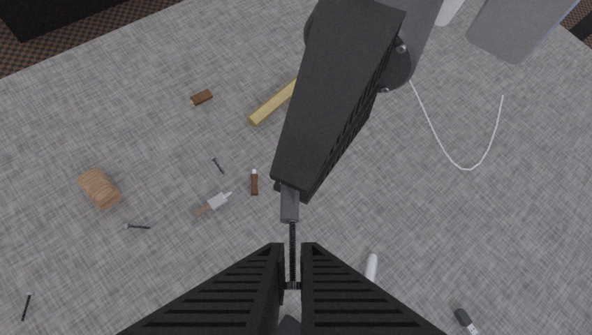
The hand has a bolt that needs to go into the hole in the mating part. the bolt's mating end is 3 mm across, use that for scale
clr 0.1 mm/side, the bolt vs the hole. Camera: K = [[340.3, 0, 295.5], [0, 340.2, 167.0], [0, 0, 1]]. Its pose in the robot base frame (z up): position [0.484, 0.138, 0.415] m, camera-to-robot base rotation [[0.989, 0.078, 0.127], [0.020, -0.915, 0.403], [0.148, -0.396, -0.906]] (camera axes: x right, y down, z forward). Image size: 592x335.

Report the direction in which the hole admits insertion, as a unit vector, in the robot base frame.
[0.00, 1.00, 0.00]
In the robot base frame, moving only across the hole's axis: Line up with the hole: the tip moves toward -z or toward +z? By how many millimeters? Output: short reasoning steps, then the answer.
Move to the right ≈ -1.3 mm, along [0.99, 0.00, 0.13]
Move away from the viewer ≈ 6.6 mm, along [0.13, 0.00, -0.99]
z: -1.3 × 0.13 + 6.6 × -0.99 = -6.7 mm
=> -z, 6.7 mm
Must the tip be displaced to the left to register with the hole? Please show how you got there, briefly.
Tip at [292, 221], hole at [289, 221]
Gap along the axis ≈ 1.5 mm
Pushed straight in, it lands at [292, 218]
Its miss has a component of 3.2 px to the right
Scale that way ≈ 2.35 px/mm
Offset = 3.2 / 2.35 = 1.4 mm
=> Yes
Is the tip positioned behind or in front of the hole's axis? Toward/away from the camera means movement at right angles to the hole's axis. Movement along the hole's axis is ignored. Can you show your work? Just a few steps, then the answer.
Tip at [292, 221], hole at [289, 221]
Gap along the axis ≈ 1.5 mm
Pushed straight in, it lands at [292, 218]
Its miss has a component of 4.0 px toward the viewer
Scale that way ≈ 0.61 px/mm
Offset = 4.0 / 0.61 = 6.6 mm
=> In front
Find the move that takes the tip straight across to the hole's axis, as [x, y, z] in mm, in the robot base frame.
[-0.5, 0.0, -6.7]
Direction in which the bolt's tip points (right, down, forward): [-0.01, -0.92, 0.39]
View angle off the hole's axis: 75°
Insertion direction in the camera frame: [0.02, -0.92, 0.40]
